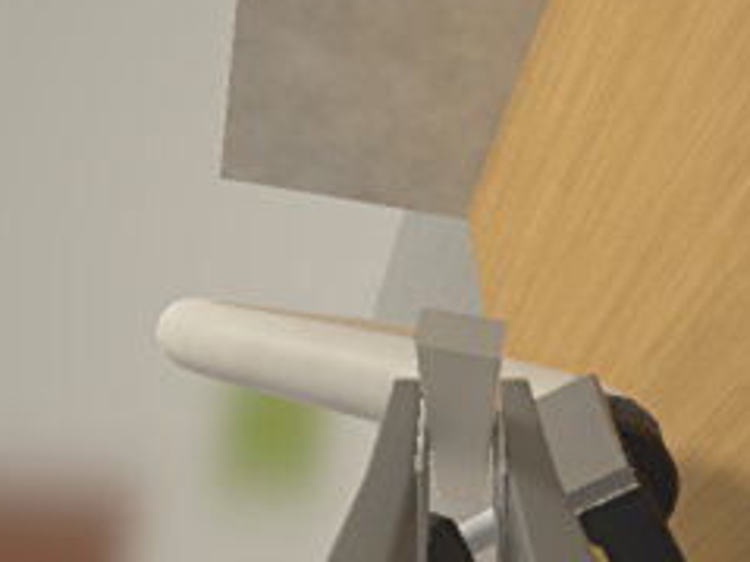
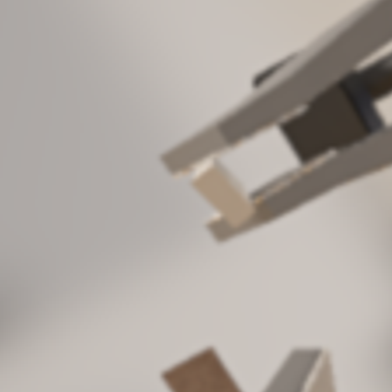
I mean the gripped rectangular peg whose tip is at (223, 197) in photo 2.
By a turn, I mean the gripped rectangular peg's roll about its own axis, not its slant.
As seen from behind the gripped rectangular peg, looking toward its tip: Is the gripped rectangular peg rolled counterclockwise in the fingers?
no
